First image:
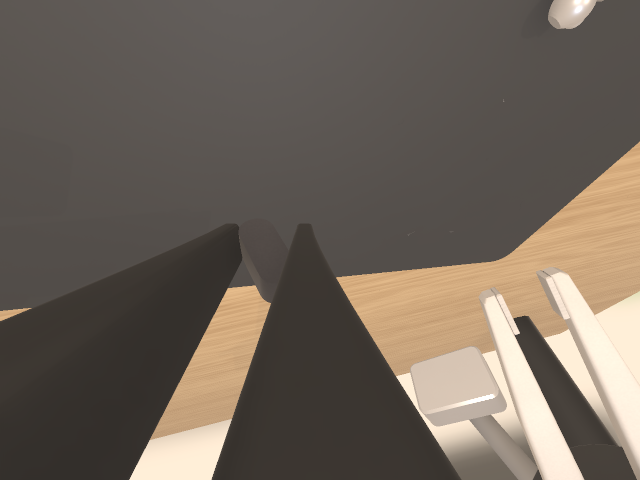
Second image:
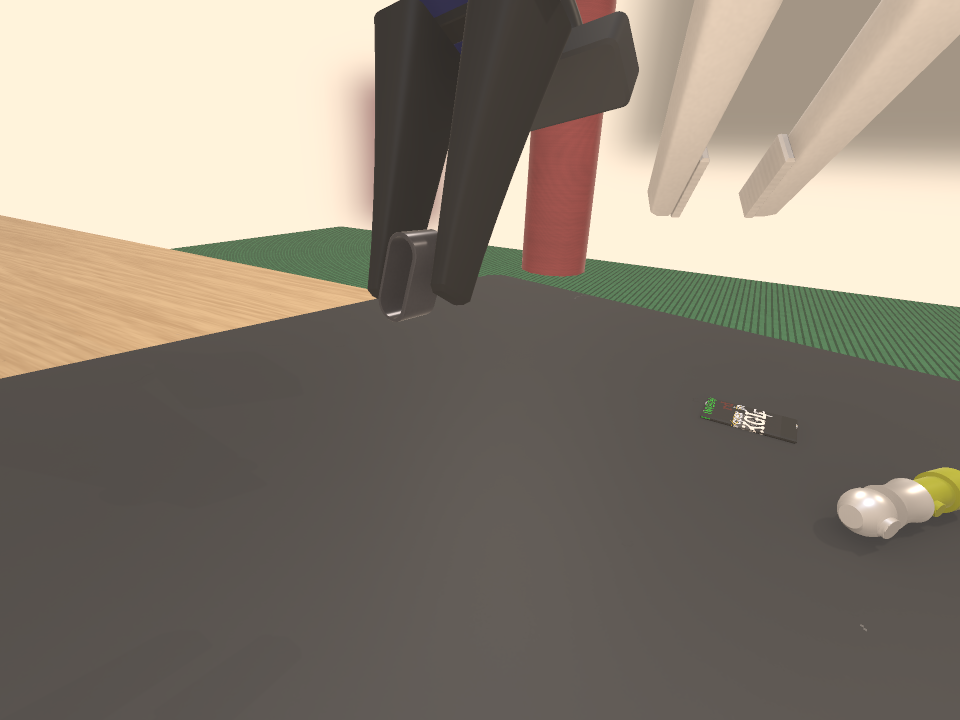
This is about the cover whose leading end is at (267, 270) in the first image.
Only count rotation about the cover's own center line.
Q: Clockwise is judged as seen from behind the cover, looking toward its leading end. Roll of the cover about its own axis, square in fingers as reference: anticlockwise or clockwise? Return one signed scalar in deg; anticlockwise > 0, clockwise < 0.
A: 30.1
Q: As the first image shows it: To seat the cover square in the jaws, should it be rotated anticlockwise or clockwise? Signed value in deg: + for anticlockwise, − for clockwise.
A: -30.1
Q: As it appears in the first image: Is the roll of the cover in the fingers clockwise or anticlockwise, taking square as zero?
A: Anticlockwise
